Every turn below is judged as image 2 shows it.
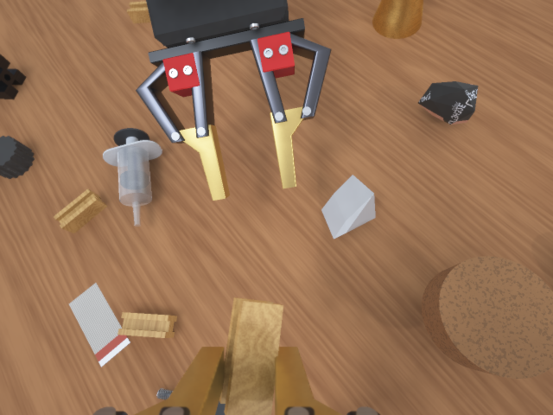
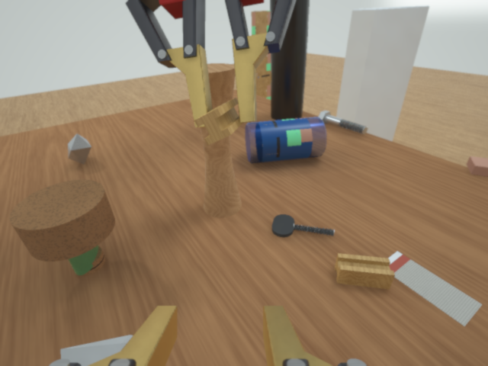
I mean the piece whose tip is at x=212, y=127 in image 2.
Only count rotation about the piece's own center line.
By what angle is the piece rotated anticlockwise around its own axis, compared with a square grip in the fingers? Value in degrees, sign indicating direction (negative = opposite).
19

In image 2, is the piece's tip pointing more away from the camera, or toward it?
Toward
